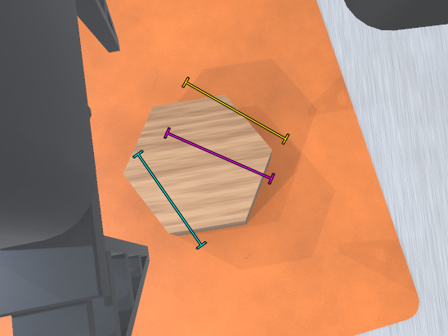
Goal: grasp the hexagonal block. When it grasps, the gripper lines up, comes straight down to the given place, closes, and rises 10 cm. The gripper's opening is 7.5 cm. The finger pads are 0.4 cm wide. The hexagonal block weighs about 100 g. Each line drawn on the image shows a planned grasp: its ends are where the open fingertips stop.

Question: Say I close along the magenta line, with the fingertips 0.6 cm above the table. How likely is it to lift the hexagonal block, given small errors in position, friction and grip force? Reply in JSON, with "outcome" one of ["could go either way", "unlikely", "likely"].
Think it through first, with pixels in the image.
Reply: Open fingertips: [167, 133] and [271, 178]
Way in: a finger hits the hexagonal block at [157, 124].
Answer: {"outcome": "unlikely"}
